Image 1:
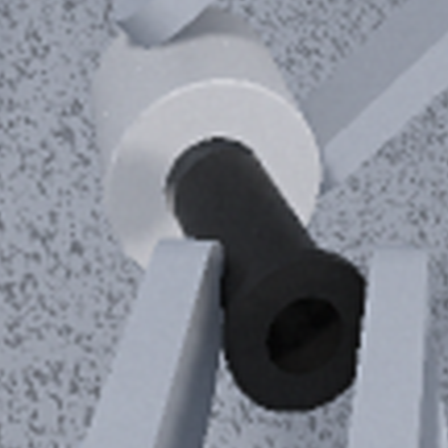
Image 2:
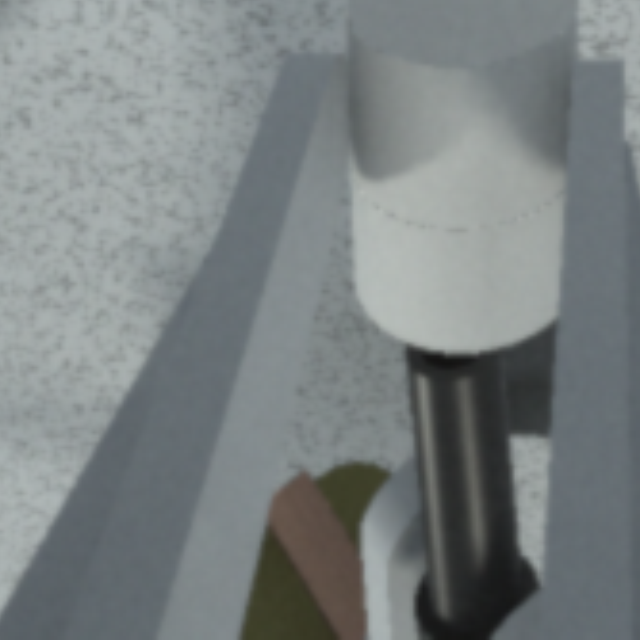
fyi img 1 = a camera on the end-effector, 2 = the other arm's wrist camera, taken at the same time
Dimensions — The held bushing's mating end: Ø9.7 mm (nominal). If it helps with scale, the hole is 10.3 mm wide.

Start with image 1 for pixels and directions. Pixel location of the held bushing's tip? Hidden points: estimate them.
(222, 197)
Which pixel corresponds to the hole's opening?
(215, 186)
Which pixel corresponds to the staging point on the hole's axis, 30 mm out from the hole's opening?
(257, 315)
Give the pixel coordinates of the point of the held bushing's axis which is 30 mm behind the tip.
(304, 335)
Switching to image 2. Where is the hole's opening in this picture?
(467, 271)
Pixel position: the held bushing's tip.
(453, 346)
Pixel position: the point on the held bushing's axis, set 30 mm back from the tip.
(478, 610)
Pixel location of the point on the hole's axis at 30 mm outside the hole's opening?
(472, 523)
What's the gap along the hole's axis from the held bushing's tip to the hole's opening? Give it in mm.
7.8 mm
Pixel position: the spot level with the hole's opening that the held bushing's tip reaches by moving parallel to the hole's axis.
(451, 279)
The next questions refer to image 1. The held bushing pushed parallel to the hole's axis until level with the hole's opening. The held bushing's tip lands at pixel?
(213, 169)
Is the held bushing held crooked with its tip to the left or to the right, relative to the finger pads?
Left
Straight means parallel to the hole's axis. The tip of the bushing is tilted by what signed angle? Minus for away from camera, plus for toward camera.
+2°
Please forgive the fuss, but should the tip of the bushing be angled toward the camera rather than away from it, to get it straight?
No
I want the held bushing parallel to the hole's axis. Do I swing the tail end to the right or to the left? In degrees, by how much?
Left, 5°
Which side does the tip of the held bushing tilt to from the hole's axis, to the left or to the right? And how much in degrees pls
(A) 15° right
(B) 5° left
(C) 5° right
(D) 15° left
B
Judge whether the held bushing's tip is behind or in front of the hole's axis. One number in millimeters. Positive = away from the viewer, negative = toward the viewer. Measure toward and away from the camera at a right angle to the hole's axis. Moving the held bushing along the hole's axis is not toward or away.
-1.8
